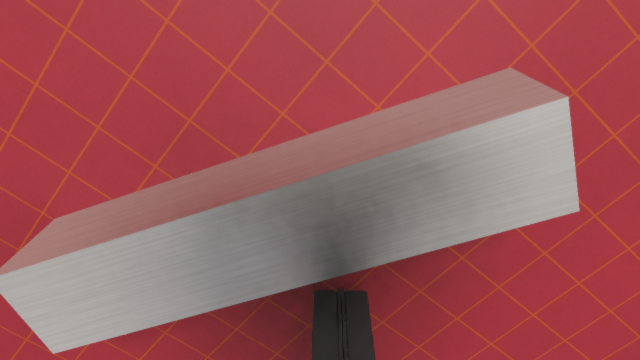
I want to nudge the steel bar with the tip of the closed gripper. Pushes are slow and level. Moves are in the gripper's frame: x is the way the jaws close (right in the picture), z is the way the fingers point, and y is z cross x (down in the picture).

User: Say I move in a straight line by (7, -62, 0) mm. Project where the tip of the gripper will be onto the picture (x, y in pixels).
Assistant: (381, 91)

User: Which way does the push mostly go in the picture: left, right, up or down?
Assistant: up

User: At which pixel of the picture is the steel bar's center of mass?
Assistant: (274, 215)

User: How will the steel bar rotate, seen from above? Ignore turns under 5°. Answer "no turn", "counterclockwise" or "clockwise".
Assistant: counterclockwise
